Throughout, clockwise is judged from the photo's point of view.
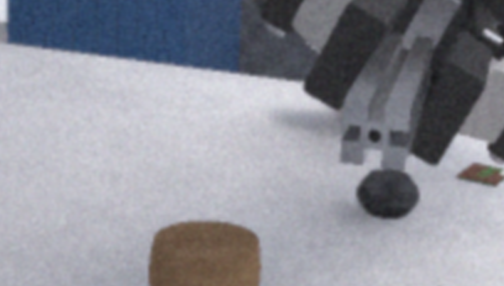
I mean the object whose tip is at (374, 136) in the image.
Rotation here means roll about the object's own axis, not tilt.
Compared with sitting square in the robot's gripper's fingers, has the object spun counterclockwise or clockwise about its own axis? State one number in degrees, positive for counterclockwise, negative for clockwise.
24

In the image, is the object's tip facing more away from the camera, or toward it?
toward
